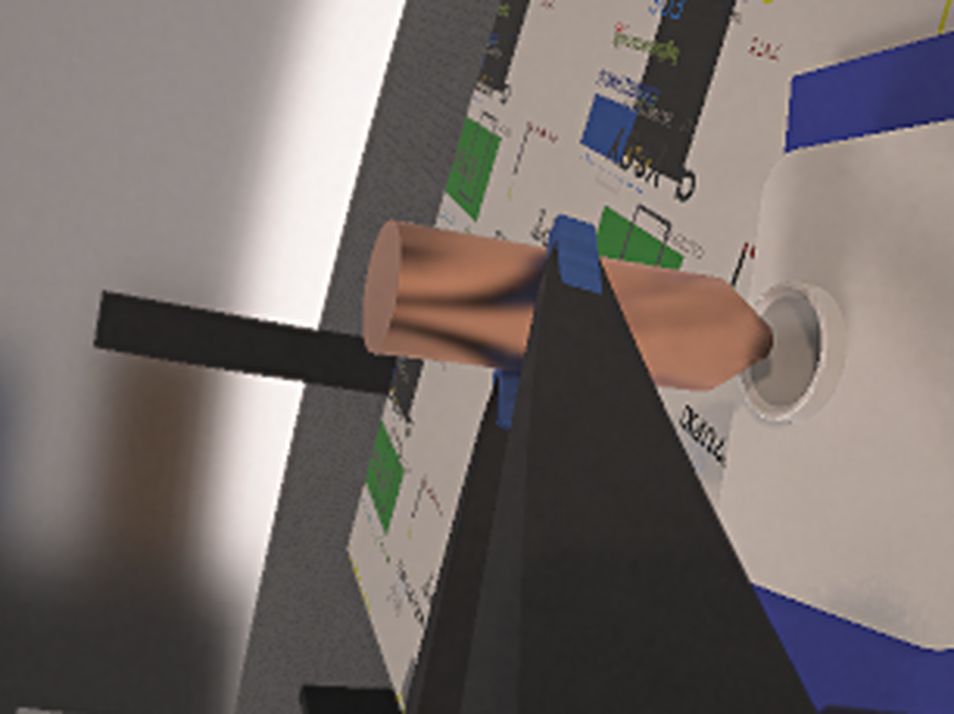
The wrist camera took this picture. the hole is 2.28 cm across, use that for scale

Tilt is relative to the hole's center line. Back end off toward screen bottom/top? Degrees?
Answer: Toward screen bottom, 2°
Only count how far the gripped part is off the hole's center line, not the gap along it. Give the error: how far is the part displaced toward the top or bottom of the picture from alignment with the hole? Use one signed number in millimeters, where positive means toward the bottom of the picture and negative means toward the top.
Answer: -1.0 mm
